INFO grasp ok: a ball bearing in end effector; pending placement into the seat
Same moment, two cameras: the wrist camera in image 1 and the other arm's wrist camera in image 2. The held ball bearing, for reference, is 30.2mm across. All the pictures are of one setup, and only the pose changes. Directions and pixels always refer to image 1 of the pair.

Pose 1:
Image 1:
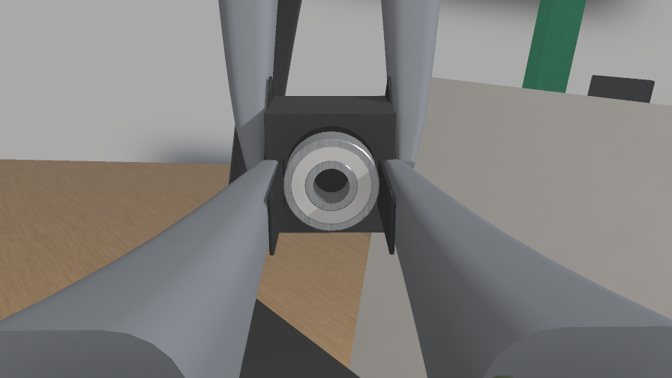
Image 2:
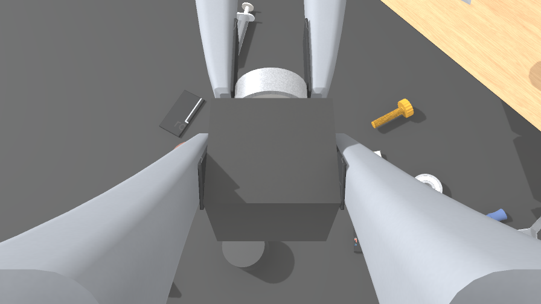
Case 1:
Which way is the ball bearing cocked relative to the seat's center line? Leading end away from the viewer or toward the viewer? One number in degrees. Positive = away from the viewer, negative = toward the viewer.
0.0

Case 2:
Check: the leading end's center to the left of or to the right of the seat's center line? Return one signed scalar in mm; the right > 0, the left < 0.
0.0
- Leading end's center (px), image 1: (331, 176)

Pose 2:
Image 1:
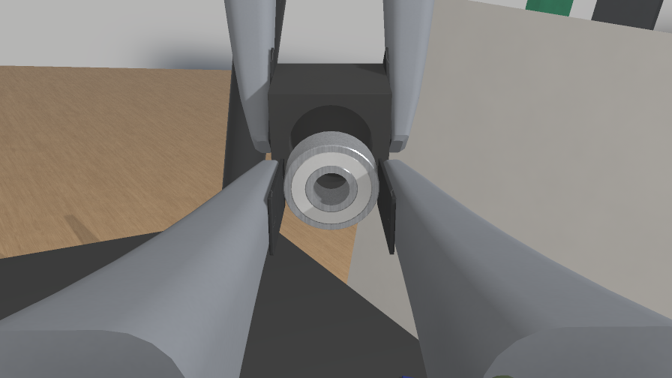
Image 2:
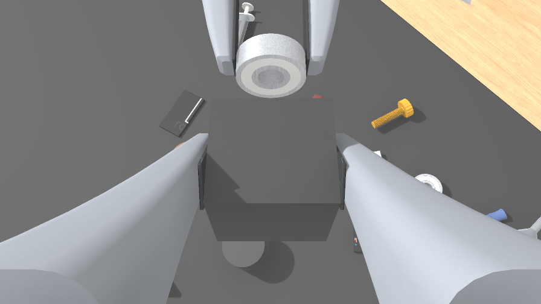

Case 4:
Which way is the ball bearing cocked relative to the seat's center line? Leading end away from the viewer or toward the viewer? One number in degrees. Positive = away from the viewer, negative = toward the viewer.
0.0

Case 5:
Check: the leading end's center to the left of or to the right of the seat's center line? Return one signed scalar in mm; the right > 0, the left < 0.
0.0
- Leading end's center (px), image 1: (331, 173)

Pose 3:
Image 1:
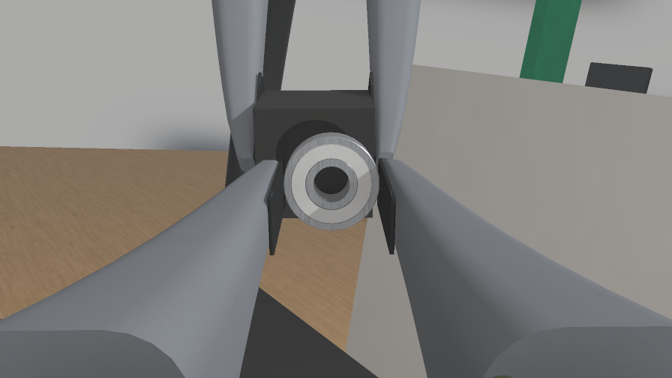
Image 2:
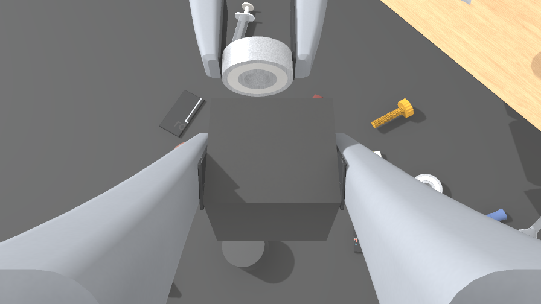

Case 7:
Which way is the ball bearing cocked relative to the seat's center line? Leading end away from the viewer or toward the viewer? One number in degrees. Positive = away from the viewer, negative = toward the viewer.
6.9

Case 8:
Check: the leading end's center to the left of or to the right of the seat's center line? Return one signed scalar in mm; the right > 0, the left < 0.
5.7
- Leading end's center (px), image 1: (331, 177)

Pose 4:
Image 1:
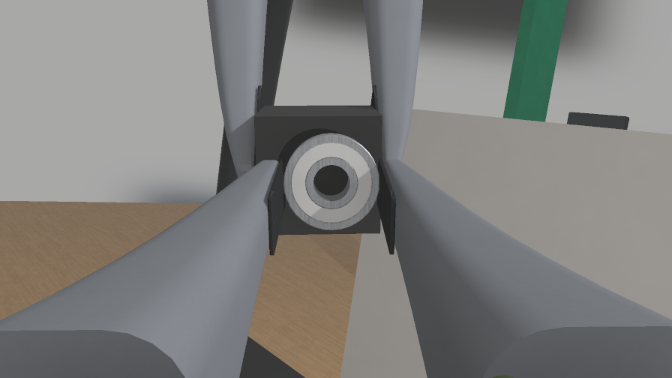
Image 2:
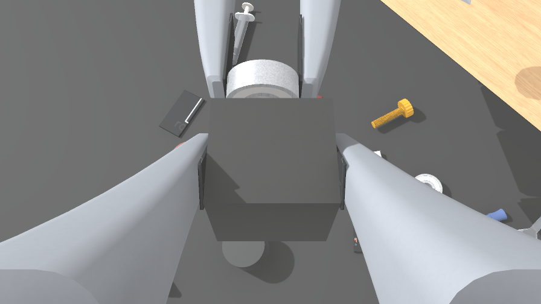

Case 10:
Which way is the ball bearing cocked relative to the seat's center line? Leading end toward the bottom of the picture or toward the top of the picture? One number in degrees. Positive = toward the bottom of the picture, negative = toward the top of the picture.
5.2

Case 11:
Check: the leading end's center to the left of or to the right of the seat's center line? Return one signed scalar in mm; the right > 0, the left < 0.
3.5
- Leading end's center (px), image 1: (330, 178)
